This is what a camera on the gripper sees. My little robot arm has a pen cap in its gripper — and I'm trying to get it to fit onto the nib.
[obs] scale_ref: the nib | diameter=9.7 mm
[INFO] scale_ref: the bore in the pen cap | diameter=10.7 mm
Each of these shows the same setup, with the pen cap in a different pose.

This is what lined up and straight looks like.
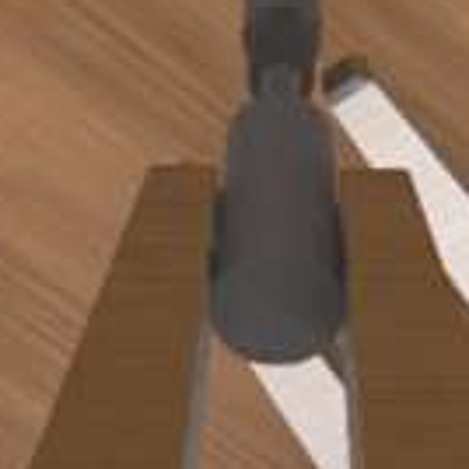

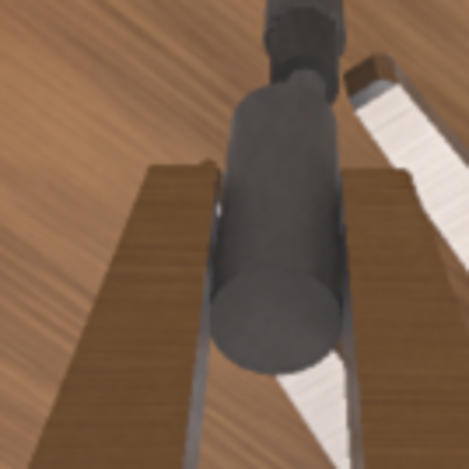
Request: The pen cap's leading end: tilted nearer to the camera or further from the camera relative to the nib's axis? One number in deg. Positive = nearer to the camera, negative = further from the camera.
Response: 3

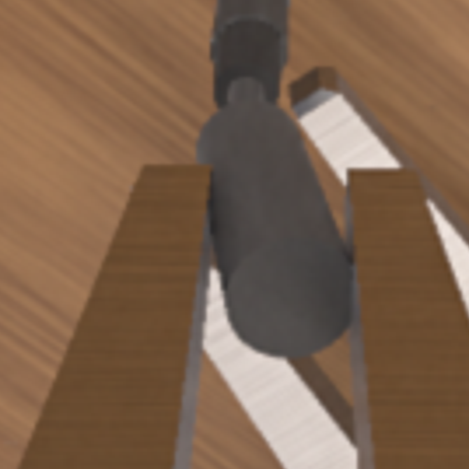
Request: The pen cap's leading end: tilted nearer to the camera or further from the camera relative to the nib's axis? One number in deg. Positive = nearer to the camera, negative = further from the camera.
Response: -4

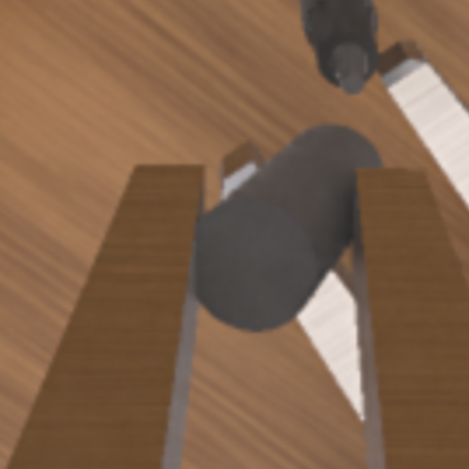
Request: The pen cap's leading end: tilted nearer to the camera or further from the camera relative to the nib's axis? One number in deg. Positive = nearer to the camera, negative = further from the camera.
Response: -15

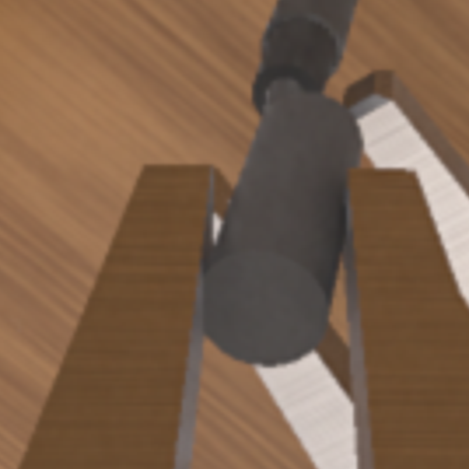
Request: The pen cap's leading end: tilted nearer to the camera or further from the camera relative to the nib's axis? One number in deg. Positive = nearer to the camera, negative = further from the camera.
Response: 0

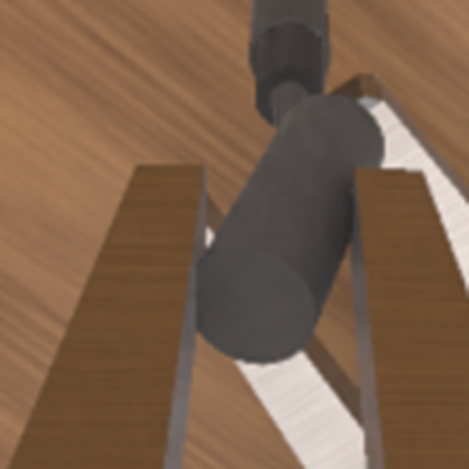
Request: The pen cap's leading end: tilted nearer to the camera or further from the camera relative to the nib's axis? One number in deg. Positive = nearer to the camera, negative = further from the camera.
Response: 1

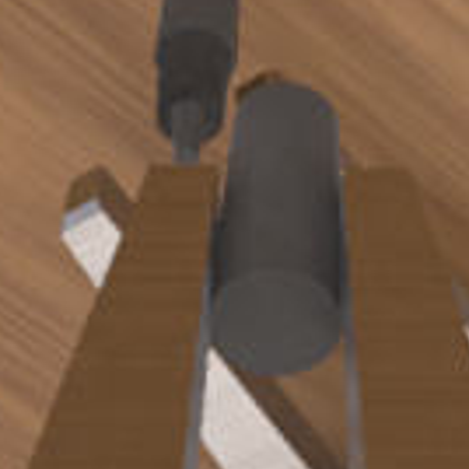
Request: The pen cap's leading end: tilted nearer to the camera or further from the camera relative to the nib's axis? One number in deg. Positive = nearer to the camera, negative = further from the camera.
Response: -1

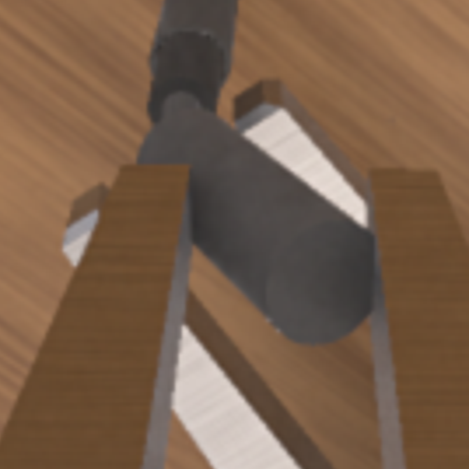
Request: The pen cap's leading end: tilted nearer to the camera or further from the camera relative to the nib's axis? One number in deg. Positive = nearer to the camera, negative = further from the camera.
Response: -11
